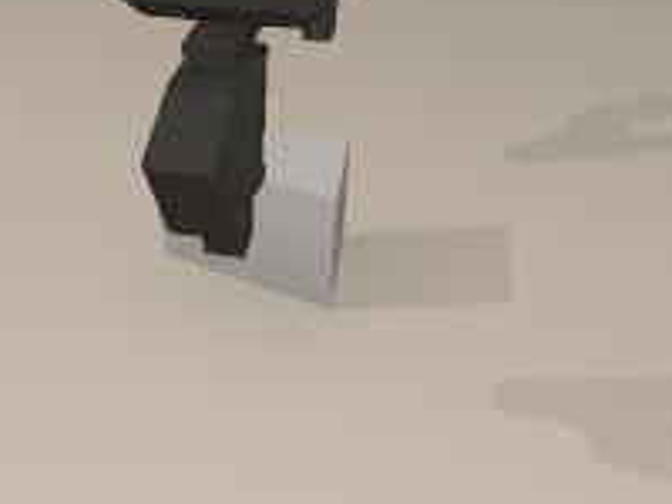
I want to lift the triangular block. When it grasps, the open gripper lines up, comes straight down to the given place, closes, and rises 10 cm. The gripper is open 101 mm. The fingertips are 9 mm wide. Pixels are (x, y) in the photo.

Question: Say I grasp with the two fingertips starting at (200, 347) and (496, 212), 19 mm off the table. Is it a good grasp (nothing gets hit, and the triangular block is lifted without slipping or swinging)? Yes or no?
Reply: No
